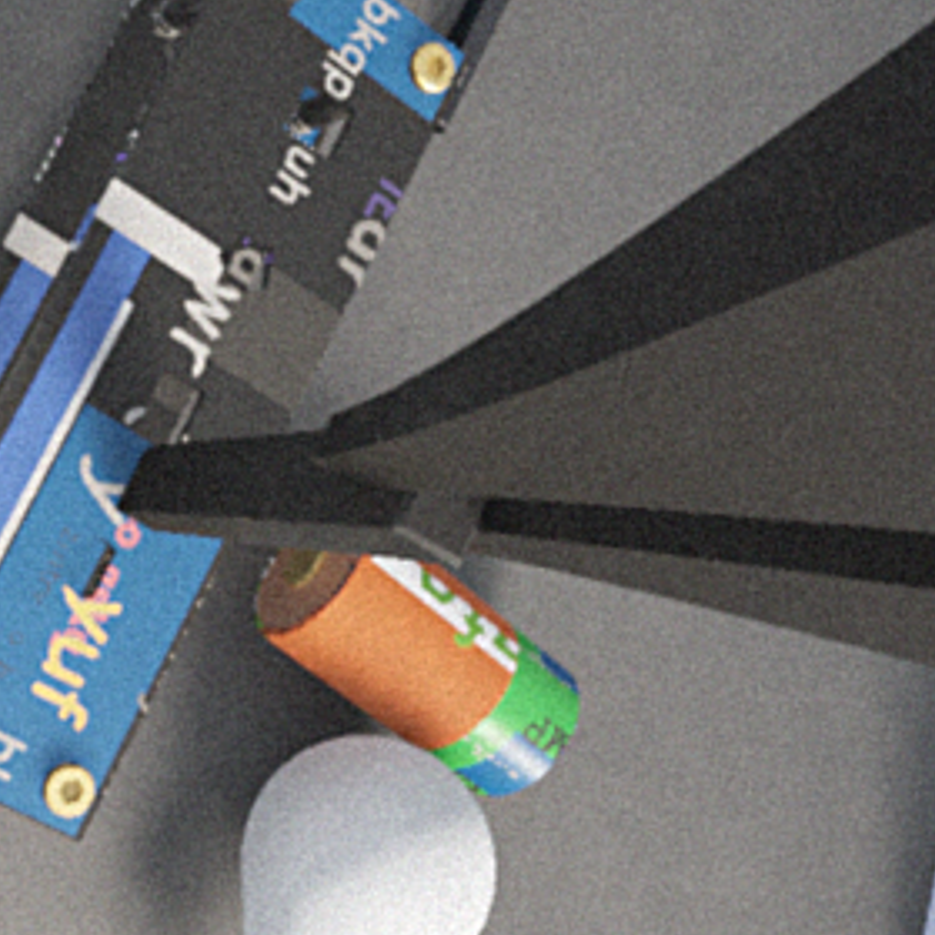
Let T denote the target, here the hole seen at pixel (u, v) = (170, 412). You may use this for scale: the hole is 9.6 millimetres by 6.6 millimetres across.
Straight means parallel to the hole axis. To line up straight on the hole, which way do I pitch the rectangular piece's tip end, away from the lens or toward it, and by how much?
Toward the lens, 8°
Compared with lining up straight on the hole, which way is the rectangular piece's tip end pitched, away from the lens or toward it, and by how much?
Away from the lens, 8°
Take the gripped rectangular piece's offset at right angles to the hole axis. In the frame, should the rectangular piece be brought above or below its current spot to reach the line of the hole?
Above
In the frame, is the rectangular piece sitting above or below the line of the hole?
Below
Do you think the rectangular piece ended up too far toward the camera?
Yes
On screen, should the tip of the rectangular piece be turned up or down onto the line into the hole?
up
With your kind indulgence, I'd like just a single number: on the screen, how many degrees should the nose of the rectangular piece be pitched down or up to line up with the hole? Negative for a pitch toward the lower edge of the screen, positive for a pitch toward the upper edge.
+2°
